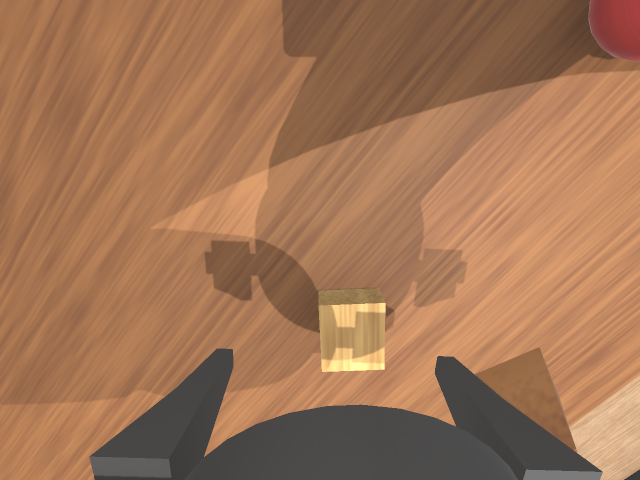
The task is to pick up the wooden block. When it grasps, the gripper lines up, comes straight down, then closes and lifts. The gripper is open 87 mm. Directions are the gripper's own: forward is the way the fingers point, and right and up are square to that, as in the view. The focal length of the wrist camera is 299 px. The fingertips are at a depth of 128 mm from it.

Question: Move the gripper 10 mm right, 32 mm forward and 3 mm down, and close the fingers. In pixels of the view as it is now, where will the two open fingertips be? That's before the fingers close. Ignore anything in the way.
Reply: [269, 323] and [432, 329]

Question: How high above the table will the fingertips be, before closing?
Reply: 7 mm

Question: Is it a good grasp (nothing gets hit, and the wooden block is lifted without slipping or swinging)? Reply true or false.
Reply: true
